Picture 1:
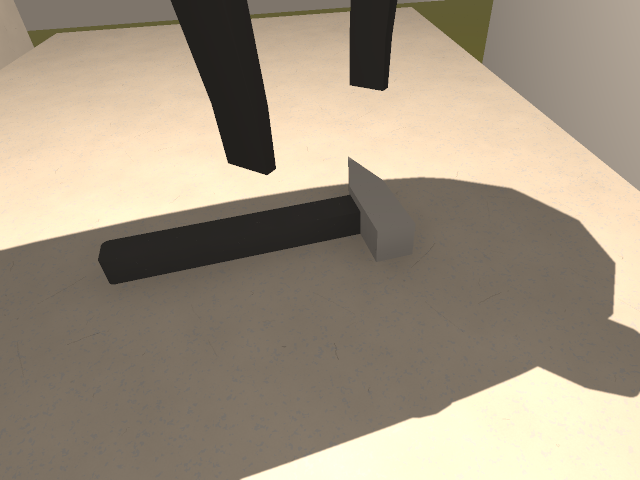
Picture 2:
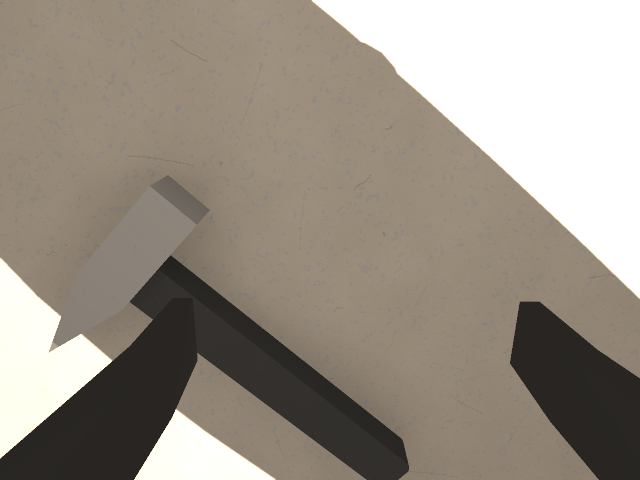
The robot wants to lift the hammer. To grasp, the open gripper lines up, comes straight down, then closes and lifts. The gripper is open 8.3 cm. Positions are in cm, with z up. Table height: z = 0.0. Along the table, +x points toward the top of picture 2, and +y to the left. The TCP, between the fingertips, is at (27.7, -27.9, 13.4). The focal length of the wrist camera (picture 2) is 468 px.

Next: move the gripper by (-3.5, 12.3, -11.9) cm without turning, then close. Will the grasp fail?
Yes.

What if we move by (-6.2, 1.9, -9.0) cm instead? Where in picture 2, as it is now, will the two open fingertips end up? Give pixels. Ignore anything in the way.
(214, 352) and (385, 354)

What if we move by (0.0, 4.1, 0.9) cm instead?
(17, 348) and (360, 351)

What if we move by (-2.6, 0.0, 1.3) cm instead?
(191, 445) and (521, 448)

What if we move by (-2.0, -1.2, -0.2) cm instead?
(245, 390) and (544, 392)

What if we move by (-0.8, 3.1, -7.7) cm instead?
(168, 256) and (365, 258)

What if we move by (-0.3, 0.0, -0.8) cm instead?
(203, 326) and (502, 329)

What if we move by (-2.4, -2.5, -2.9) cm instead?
(299, 349) and (546, 352)

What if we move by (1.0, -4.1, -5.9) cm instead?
(344, 228) and (566, 230)
